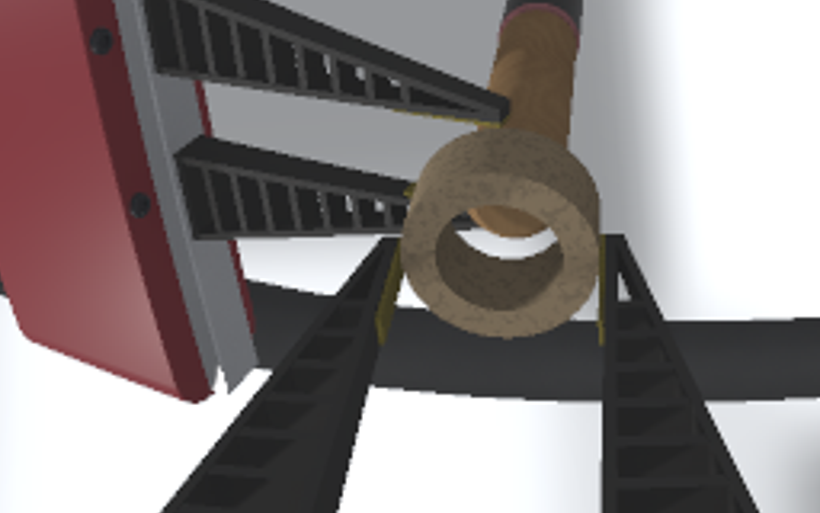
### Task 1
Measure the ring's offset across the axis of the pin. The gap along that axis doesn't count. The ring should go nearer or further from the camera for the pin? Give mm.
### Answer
Further, 1.6 mm.
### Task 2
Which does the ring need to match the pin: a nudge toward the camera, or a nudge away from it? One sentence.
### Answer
It needs a nudge away from the camera.
